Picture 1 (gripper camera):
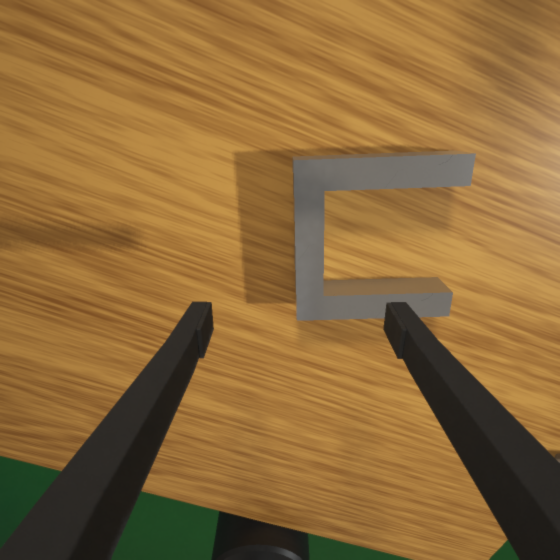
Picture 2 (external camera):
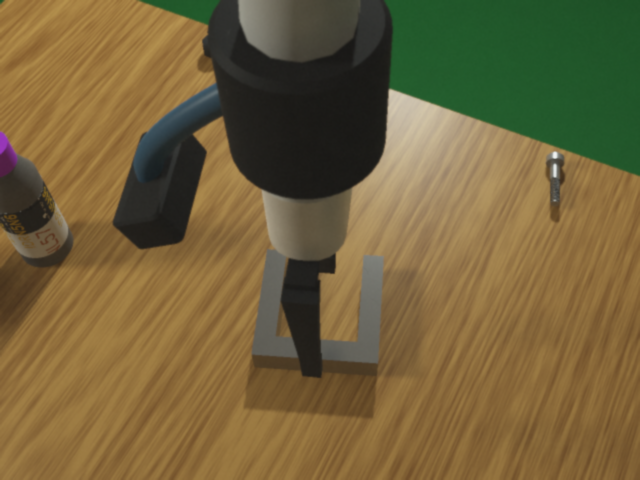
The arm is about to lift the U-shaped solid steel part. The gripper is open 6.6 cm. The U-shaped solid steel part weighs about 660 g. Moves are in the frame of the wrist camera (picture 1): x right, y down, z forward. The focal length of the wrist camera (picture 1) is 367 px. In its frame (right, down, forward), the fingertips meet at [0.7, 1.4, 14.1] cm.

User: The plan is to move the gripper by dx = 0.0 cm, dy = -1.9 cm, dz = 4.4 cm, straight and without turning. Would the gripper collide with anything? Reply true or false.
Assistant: false

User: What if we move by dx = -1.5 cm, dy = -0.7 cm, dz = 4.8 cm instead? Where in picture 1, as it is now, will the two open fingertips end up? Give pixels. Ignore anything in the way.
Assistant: [201, 292] and [329, 293]

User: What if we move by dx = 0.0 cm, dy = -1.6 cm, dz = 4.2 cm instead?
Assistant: [228, 275] and [360, 275]

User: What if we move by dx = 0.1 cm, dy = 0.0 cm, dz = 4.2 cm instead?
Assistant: [230, 306] and [362, 306]

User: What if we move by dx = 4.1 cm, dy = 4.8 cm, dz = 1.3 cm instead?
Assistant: [315, 426] and [472, 426]

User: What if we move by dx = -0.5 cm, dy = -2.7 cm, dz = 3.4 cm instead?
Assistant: [214, 252] and [352, 252]

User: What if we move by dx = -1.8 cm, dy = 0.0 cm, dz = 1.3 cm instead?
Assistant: [175, 312] and [332, 312]
